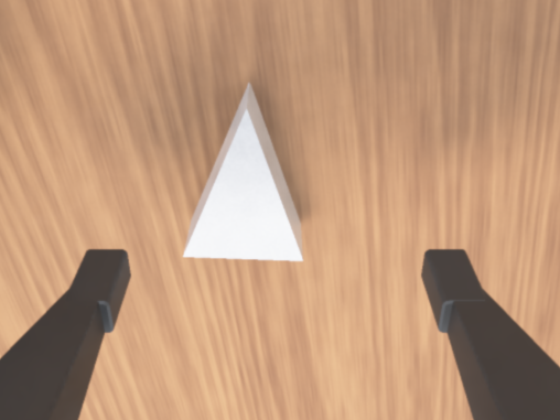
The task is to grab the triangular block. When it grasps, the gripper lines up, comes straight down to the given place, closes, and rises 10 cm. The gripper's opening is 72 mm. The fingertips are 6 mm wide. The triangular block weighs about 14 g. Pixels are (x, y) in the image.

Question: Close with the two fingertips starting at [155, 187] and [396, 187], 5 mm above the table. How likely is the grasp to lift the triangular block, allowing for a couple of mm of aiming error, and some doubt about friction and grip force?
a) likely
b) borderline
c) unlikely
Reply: a
